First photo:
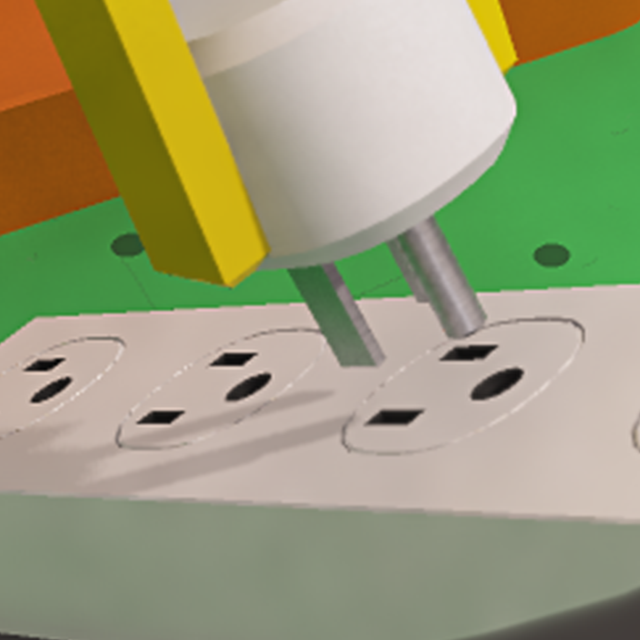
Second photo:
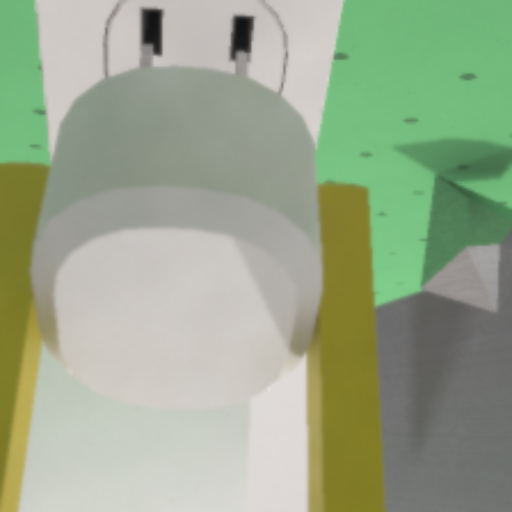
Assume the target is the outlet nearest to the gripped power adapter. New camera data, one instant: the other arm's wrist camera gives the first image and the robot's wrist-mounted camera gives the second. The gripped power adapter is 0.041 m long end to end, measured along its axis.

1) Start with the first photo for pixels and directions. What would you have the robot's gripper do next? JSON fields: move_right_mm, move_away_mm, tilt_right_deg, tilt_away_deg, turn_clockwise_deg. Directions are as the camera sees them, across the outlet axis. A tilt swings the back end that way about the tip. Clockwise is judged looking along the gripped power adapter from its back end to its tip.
{"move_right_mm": 0.0, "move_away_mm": 0.1, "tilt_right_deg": 0, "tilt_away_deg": 0, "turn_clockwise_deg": 0}

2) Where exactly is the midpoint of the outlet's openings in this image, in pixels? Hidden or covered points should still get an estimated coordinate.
(461, 384)

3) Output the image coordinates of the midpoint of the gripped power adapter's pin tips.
(433, 331)

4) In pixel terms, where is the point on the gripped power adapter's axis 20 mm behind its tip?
(346, 169)

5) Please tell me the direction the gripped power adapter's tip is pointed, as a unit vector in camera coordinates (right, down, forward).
[0.42, 0.81, 0.42]

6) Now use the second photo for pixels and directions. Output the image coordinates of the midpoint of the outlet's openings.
(195, 65)

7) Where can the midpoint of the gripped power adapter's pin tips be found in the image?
(192, 95)

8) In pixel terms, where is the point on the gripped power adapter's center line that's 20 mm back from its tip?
(185, 195)

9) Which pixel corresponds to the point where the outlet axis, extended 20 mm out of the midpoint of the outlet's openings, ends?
(189, 158)

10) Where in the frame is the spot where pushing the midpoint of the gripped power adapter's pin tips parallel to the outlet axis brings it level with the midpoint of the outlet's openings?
(194, 66)

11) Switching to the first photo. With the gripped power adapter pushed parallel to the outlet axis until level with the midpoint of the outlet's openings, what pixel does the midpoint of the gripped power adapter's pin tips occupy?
(461, 384)
